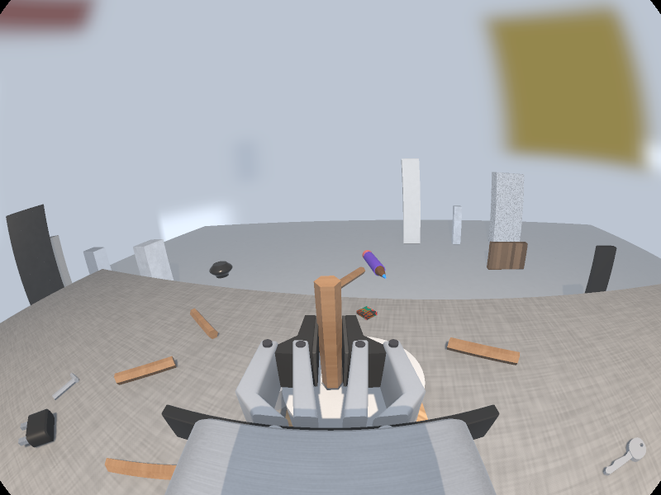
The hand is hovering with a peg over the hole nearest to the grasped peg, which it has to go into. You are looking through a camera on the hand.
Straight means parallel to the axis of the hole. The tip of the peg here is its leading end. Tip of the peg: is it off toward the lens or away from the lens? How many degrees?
Away from the lens, 2.9°
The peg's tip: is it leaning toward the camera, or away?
away
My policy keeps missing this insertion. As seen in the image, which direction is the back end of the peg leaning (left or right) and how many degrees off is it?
Right, 1.9 degrees
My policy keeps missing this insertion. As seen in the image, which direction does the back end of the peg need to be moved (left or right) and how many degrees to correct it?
Left, 1.9 degrees
